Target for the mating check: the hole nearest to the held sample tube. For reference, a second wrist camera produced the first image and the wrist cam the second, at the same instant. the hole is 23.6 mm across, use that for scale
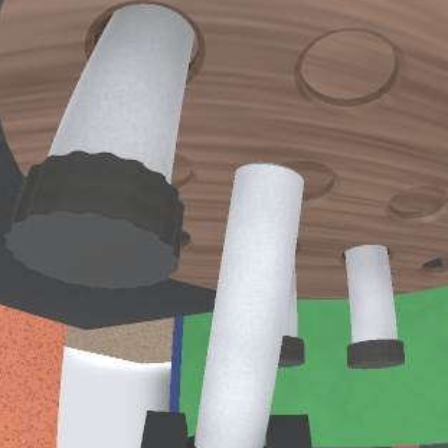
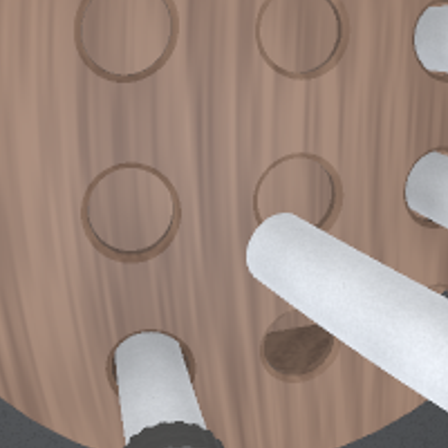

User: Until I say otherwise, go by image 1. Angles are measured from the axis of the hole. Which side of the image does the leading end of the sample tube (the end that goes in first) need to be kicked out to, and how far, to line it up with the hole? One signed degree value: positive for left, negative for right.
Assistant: 10.3°
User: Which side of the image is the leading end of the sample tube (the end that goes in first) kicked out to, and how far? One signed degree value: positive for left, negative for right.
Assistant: -10.3°
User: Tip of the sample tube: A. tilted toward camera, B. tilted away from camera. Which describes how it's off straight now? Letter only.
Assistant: A
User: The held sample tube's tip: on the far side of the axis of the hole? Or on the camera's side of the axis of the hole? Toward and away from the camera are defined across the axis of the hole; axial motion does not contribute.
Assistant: Camera's side
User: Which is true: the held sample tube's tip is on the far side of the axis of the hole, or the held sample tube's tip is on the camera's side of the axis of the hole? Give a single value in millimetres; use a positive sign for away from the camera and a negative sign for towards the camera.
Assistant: -11.0
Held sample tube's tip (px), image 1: (270, 175)
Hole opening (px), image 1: (300, 186)
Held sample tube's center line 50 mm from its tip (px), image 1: (245, 340)
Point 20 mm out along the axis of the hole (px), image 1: (304, 239)
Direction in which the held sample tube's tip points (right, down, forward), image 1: [0.15, -0.99, -0.02]
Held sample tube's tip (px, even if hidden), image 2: (275, 246)
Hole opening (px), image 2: (299, 200)
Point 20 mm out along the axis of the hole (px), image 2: (325, 220)
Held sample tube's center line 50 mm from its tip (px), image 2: (406, 329)
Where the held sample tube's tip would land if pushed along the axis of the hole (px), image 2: (272, 243)
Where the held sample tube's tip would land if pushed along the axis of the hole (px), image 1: (269, 167)
